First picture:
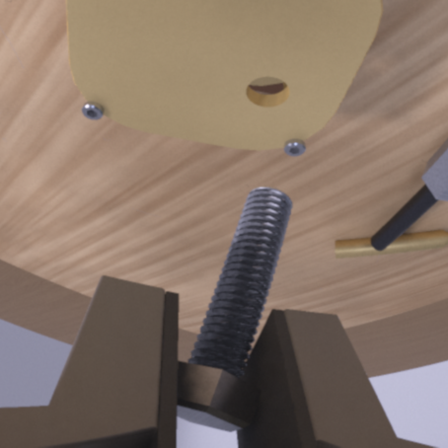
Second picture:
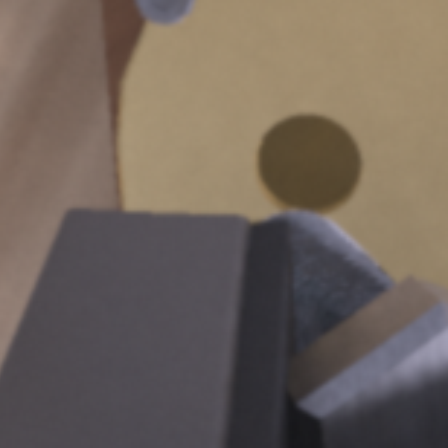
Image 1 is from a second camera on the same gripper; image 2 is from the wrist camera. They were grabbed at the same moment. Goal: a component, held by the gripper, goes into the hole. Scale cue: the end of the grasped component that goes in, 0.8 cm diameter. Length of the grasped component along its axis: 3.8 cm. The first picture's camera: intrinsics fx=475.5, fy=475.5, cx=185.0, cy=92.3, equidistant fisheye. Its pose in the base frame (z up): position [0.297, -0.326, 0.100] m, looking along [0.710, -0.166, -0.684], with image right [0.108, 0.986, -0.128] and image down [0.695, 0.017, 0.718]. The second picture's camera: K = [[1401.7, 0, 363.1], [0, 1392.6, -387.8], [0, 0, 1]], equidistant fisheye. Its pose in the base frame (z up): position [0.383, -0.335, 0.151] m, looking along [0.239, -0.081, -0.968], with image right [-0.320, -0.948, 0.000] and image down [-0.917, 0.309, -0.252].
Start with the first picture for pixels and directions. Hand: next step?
Swing the component's tail end 12° right and 6° farther from the camera, pivoting on its tip. Shift the component 1 mm left and 3 mm farther from the camera. Then slide it straight in.

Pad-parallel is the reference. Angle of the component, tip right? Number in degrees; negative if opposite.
13
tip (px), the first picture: (270, 200)
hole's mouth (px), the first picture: (267, 92)
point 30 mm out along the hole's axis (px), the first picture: (264, 219)
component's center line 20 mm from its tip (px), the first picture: (237, 305)
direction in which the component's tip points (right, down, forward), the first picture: [0.34, -0.63, 0.70]
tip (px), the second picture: (292, 264)
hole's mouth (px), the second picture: (307, 166)
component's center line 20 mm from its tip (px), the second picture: (361, 348)
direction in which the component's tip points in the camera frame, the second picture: [-0.23, 0.22, 0.95]
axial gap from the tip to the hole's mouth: 28 mm
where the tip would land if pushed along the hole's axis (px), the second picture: (308, 197)
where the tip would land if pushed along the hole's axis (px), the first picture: (272, 83)

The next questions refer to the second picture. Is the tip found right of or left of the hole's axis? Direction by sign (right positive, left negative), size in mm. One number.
0
